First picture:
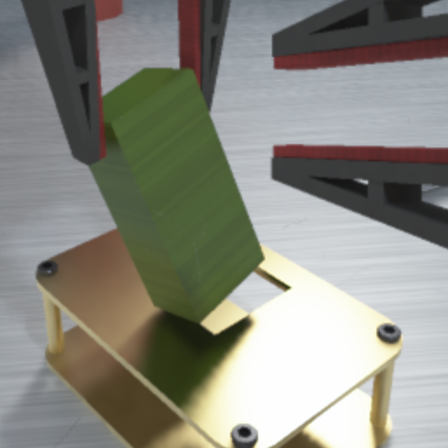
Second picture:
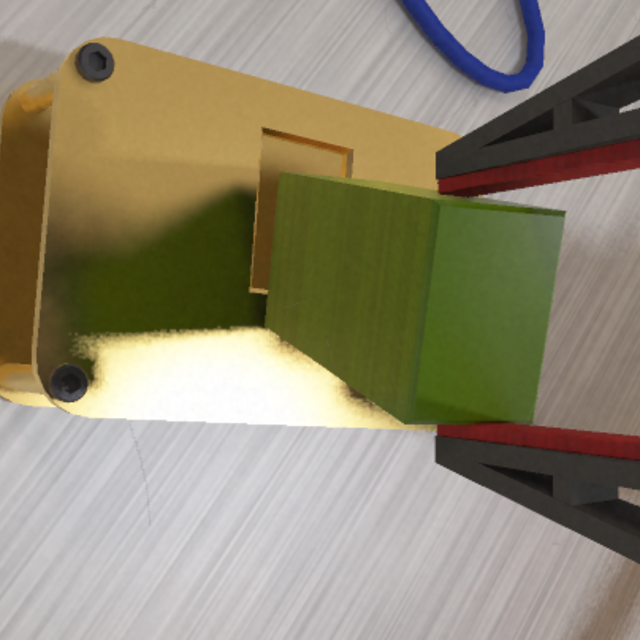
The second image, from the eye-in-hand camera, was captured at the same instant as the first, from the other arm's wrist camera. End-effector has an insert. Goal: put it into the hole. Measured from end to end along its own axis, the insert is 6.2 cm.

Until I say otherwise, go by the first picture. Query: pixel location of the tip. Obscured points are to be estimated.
(210, 284)

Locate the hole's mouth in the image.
(229, 292)

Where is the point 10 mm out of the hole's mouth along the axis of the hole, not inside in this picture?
(229, 264)

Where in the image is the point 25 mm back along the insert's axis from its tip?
(180, 213)

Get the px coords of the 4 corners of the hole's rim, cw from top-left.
(168, 297), (241, 258), (289, 287), (215, 331)

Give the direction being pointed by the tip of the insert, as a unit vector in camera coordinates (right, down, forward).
[0.35, 0.85, 0.38]

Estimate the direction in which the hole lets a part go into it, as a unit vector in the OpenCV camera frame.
[0.03, 0.90, 0.43]

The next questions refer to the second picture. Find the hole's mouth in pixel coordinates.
(303, 218)

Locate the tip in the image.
(319, 252)

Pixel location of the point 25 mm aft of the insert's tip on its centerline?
(372, 273)

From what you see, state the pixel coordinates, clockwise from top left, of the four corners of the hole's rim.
(265, 132), (349, 153), (339, 298), (254, 287)

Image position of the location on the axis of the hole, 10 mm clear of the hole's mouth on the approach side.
(334, 212)

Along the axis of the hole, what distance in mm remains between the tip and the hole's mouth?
6 mm

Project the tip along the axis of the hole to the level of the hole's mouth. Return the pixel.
(300, 254)

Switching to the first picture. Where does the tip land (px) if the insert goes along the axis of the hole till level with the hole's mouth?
(210, 302)

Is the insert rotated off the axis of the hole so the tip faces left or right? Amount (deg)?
19° right

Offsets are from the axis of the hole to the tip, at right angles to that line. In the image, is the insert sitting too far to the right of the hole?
No

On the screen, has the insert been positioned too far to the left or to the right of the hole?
It has been positioned too far to the left.

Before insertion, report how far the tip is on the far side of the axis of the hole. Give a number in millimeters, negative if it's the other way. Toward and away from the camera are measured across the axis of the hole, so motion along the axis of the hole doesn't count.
-5

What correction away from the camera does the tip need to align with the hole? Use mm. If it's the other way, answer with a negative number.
5

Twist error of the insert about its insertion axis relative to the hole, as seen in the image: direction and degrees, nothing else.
counterclockwise 5°

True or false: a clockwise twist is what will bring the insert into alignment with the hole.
True

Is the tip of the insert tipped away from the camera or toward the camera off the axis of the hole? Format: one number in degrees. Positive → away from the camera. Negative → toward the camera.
0
